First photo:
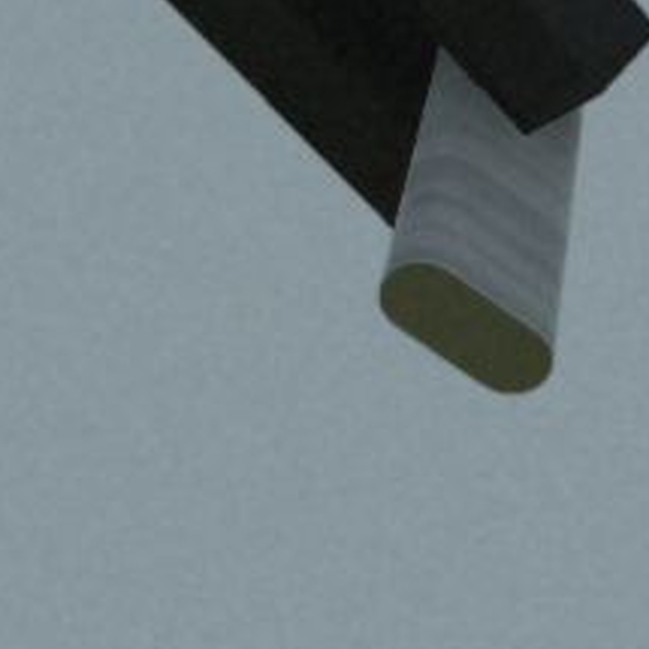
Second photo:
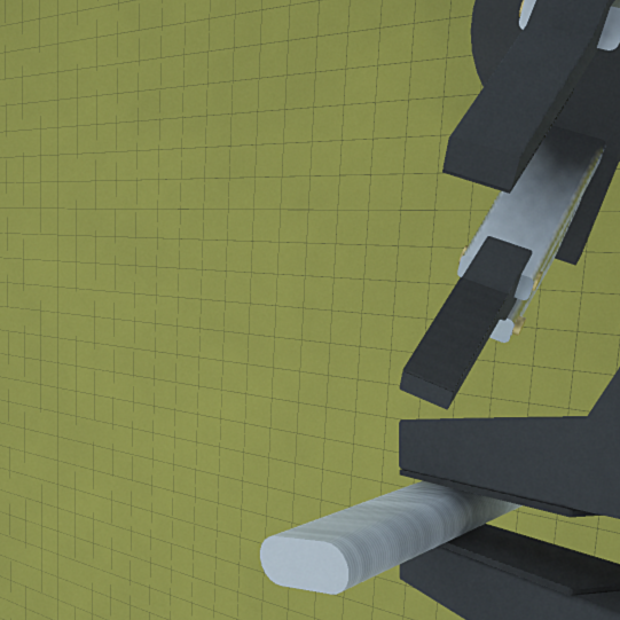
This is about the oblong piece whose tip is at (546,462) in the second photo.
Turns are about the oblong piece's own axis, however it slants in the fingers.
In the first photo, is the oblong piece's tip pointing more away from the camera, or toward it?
Toward
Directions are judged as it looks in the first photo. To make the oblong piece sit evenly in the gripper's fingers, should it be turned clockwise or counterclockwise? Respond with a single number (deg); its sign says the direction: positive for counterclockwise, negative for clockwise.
4
